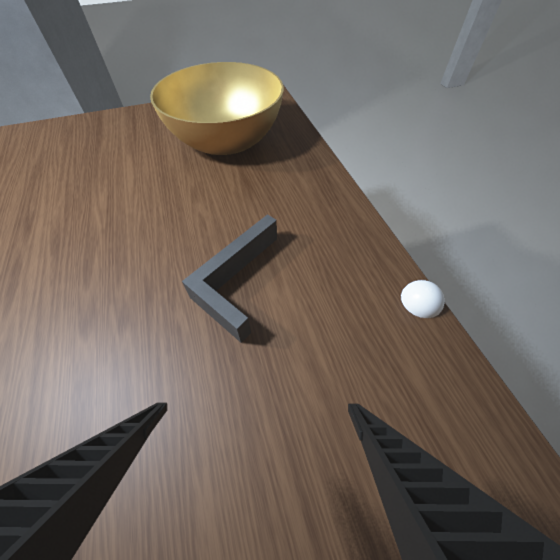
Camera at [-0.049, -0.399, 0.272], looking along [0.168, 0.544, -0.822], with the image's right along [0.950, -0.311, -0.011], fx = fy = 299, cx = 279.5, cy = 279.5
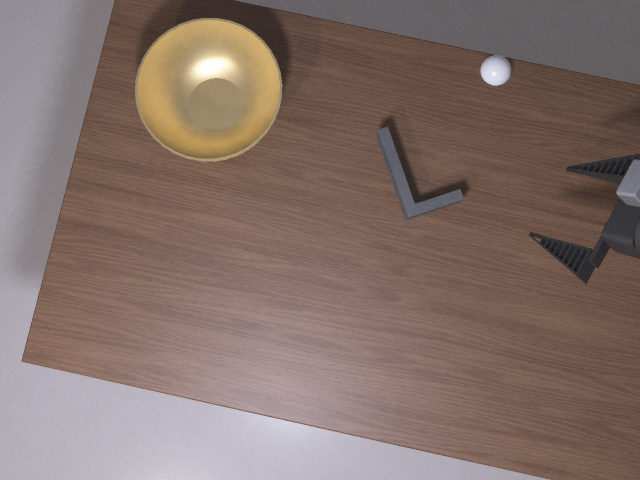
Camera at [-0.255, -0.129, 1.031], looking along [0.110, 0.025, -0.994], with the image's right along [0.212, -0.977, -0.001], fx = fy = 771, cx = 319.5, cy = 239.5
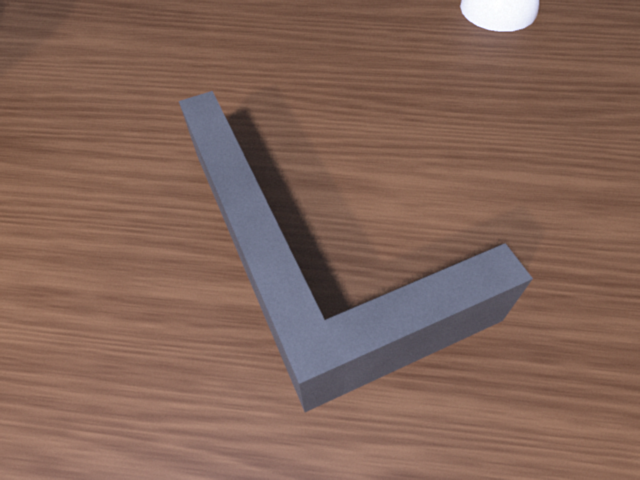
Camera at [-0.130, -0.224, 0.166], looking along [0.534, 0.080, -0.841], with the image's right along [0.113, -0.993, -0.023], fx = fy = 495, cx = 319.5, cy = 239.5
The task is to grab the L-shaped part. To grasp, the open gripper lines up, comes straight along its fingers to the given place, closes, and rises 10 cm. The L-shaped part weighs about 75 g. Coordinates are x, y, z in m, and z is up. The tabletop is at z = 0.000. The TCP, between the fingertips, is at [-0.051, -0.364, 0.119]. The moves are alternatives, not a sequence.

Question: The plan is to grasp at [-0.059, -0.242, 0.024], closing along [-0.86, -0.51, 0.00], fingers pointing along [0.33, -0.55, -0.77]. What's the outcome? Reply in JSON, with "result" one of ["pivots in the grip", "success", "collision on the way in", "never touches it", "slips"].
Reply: {"result": "success"}

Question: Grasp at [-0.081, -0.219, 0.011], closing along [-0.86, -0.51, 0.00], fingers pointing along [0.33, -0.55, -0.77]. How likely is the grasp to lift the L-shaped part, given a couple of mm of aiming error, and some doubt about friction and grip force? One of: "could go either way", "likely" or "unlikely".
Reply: unlikely

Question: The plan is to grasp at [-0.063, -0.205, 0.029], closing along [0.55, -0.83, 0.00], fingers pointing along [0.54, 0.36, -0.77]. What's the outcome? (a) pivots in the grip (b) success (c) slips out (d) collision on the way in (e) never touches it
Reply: b
